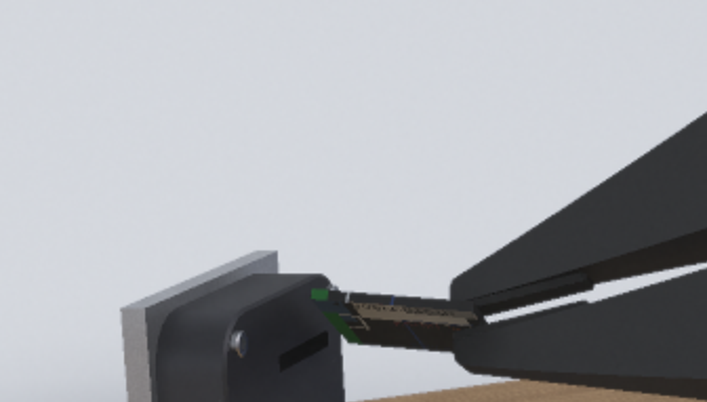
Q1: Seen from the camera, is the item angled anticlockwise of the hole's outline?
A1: No

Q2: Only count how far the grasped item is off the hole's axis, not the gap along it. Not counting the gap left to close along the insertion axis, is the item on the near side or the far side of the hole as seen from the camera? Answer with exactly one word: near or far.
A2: far

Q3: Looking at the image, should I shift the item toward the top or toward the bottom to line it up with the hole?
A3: Shift it toward the bottom of the image.

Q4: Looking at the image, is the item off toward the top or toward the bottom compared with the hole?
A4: It's off toward the top of the image.

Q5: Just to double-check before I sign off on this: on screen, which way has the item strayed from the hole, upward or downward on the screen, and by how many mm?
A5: Upward, 6.6 mm

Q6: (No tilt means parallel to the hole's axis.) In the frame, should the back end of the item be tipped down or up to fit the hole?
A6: up

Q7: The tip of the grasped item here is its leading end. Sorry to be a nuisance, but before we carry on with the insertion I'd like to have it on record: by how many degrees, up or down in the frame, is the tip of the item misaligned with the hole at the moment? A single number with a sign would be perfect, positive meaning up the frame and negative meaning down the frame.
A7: +4°
